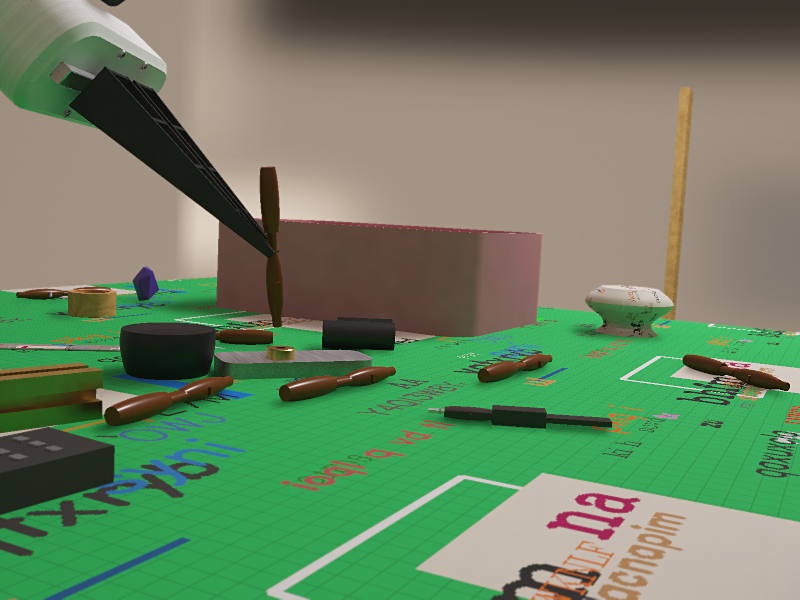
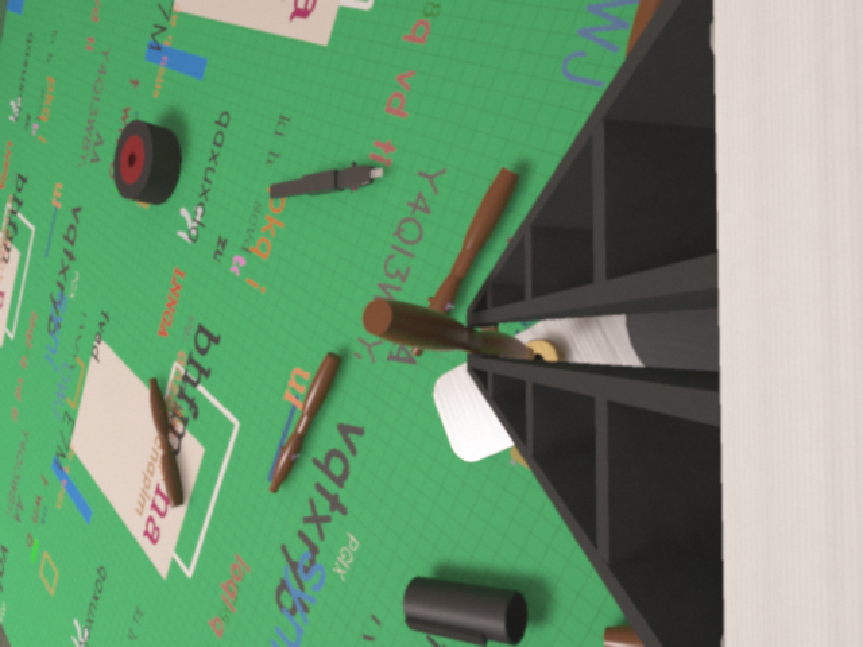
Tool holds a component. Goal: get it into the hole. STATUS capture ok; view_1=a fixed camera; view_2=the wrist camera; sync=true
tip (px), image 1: [277, 326]
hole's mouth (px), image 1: [280, 347]
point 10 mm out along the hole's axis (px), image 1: [281, 329]
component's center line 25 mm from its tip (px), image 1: [274, 280]
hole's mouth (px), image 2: [537, 360]
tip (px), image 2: [527, 354]
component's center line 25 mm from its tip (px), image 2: [496, 346]
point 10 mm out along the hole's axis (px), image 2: [524, 361]
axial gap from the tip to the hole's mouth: 11.8 mm
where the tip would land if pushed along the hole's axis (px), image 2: [542, 353]
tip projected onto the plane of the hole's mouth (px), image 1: [276, 348]

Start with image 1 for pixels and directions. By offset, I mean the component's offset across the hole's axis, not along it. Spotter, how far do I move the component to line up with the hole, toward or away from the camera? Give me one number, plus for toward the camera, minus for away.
-2.1 mm

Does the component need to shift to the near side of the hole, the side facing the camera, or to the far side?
far

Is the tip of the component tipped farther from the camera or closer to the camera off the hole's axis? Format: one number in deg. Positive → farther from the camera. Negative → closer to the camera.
6

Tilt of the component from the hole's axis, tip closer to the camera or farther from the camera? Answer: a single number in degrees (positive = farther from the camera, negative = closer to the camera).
6

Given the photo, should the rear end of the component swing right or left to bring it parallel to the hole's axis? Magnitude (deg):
5° right

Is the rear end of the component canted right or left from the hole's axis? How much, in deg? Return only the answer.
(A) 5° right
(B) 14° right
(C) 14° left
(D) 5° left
D
